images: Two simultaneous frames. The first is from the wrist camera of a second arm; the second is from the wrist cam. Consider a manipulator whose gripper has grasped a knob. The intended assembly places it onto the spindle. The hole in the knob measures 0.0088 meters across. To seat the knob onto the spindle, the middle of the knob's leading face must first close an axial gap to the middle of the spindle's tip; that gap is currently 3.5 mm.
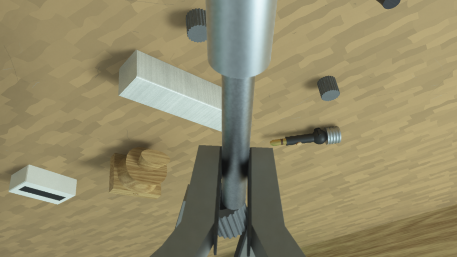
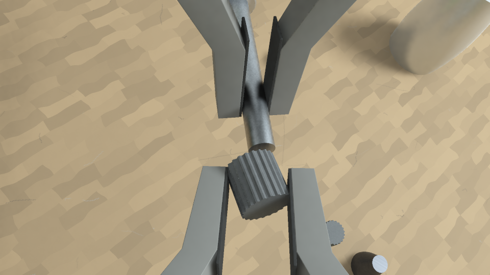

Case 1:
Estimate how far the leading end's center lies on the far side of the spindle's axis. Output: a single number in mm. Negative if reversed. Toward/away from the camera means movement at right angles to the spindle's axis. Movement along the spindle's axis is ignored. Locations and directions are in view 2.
1.0

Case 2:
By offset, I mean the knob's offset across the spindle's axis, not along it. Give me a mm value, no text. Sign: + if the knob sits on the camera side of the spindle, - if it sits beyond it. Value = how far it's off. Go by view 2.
-1.0

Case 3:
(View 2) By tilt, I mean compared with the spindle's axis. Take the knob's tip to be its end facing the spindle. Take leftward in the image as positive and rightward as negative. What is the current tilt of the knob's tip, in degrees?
12°

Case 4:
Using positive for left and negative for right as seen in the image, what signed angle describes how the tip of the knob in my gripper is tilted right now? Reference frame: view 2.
12°

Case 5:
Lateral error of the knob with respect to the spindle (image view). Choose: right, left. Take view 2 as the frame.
Left

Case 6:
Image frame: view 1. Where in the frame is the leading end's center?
(222, 199)

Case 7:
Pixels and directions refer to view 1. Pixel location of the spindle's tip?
(233, 199)

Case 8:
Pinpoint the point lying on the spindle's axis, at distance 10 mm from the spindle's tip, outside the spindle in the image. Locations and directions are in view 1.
(233, 213)

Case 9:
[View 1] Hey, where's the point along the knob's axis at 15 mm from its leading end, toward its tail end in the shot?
(230, 220)

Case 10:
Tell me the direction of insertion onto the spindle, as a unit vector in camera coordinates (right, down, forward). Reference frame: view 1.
[0.01, -0.67, -0.74]

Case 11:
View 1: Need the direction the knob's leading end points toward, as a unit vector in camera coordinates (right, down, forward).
[-0.20, -0.68, -0.71]

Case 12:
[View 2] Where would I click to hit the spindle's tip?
(261, 149)

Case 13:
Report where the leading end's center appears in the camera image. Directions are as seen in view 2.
(249, 163)

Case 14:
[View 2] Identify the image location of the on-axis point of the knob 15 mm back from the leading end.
(266, 207)

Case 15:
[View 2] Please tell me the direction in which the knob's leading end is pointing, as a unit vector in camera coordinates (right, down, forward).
[-0.34, -0.81, 0.48]

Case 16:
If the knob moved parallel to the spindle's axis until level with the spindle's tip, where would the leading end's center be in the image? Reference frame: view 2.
(247, 153)

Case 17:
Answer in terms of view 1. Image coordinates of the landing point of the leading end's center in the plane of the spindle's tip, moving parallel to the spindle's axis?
(222, 194)

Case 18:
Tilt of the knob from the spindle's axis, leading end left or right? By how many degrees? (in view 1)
Left, 12°

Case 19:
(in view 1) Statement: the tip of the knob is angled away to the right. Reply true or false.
false
